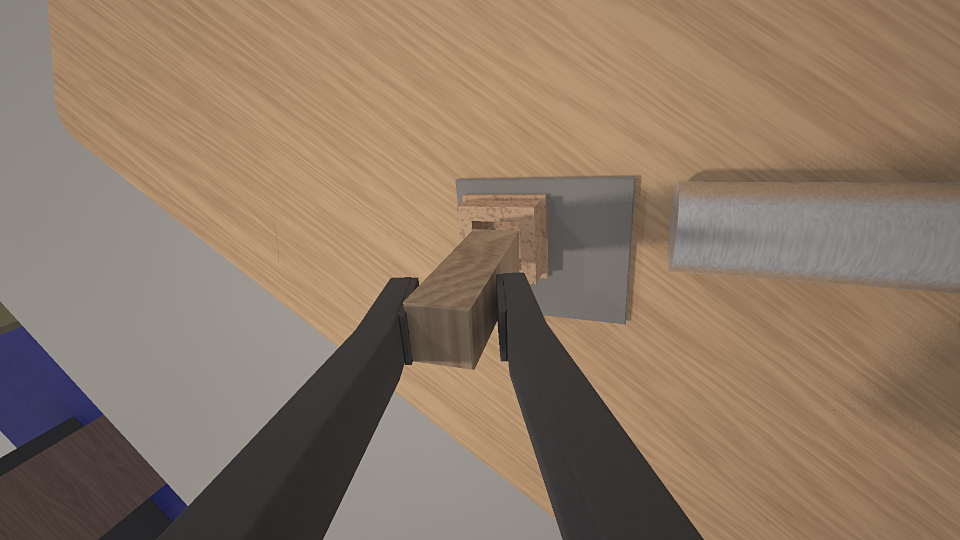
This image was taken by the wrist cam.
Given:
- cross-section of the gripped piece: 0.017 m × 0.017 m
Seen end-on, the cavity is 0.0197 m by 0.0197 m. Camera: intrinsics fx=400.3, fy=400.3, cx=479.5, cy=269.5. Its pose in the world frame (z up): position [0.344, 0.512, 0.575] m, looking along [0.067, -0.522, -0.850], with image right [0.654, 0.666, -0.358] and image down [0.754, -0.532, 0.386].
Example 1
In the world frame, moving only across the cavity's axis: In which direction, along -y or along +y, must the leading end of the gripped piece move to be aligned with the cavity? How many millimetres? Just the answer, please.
3.5 mm -y

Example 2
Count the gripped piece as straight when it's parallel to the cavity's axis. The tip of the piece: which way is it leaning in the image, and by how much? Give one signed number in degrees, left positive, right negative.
5.3°

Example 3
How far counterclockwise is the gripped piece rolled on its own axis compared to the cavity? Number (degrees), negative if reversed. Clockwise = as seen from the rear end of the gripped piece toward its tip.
-2.1

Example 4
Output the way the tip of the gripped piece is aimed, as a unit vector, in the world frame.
[-0.05, -0.08, -1.00]

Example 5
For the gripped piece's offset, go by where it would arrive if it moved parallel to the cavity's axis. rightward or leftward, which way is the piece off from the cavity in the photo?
rightward

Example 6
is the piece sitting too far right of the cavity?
yes

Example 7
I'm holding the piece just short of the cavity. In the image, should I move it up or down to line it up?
down

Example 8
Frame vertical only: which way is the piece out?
Toward the top

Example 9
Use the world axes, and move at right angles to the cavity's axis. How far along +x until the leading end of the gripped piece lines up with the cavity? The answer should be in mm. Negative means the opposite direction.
-1.3

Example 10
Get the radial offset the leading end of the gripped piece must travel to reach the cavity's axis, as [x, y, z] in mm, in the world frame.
[-1.3, -3.5, 0.0]

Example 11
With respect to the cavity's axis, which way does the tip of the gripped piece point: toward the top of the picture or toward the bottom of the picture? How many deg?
0.8 degrees down
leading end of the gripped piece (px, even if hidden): x=496, y=251
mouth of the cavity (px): x=496, y=245
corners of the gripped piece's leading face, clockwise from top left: x=475, y=230, x=517, y=231, x=518, y=272, x=477, y=269
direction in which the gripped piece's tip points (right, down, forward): [0.27, -0.38, 0.88]
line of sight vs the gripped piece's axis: 24.5 degrees
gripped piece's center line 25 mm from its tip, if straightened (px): x=471, y=278
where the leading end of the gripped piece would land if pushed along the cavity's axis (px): x=504, y=242
